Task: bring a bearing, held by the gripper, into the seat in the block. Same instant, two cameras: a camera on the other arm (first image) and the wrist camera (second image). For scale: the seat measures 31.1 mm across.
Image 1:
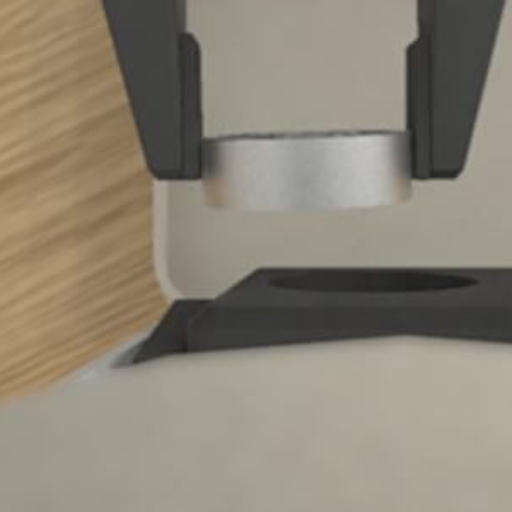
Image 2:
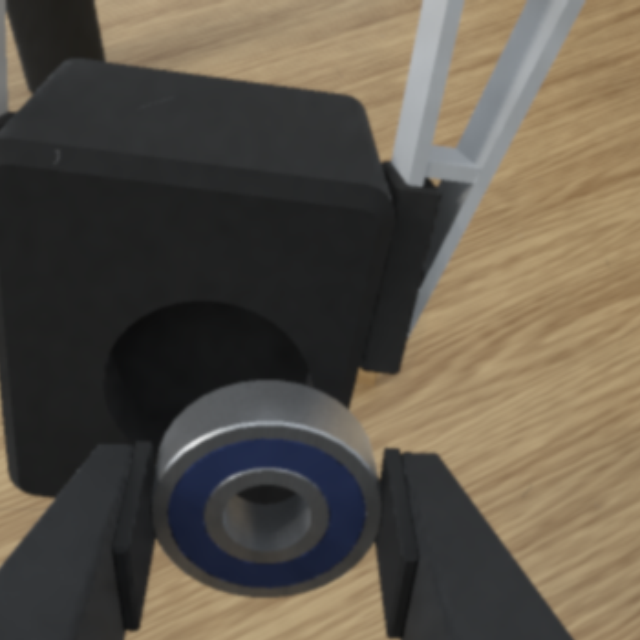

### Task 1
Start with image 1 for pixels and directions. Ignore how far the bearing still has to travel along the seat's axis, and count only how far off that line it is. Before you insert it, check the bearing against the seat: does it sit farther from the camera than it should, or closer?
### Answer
Farther

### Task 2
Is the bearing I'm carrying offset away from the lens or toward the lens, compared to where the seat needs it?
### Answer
It's offset away from the lens.

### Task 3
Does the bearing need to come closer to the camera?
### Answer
Yes.

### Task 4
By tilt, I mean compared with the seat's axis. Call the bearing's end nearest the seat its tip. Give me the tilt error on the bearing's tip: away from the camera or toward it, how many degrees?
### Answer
Away from the camera, 3°

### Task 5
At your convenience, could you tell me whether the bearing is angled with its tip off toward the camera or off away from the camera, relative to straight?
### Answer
Away

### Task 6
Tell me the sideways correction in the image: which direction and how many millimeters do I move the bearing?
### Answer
Right, 9.2 mm

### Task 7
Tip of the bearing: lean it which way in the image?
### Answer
Left

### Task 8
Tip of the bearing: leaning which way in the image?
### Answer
Right
